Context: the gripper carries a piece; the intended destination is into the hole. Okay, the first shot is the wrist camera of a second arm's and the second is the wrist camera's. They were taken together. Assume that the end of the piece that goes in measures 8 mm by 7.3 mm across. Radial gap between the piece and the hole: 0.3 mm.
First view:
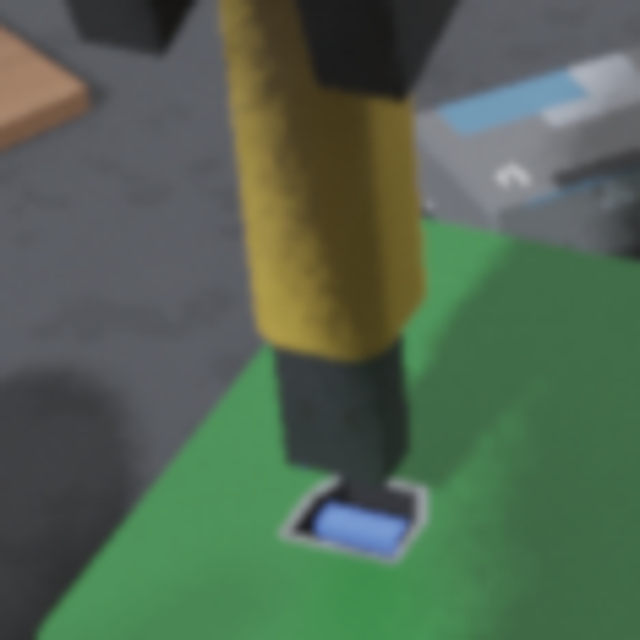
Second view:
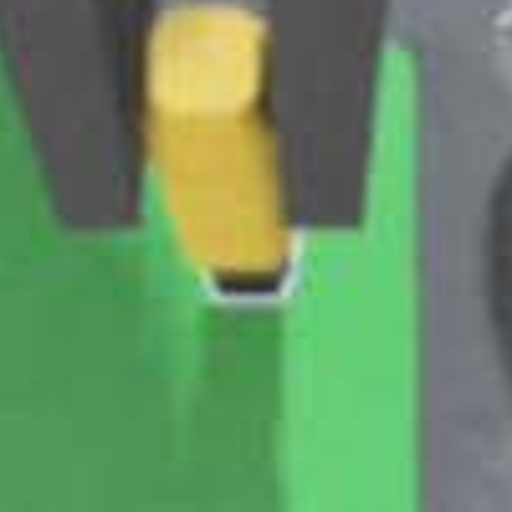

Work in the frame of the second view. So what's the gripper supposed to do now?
It's lined up and straight, so push it straight in.

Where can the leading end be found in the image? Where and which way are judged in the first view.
(355, 450)

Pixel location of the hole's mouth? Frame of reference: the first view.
(361, 514)

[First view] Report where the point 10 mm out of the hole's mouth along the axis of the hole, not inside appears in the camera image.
(351, 405)

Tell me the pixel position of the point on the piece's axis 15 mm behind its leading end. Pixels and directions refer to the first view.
(339, 277)

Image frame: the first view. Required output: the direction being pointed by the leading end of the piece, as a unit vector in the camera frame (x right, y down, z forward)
[0.03, 0.70, 0.71]

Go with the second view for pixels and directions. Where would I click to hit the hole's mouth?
(249, 258)

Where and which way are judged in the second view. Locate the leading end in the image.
(245, 243)

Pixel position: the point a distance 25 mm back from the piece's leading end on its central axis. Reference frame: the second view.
(229, 171)

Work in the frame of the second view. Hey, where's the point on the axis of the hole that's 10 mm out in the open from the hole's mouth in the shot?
(243, 233)

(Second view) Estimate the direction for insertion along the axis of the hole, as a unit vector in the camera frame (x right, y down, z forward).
[0.00, 0.34, 0.94]

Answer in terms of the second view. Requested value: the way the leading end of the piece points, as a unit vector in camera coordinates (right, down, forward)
[0.00, 0.34, 0.94]

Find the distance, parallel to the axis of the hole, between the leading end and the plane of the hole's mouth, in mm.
6 mm

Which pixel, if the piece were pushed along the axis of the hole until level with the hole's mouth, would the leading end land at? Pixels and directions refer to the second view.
(249, 258)

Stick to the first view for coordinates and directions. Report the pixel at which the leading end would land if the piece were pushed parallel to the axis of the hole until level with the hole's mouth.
(362, 514)
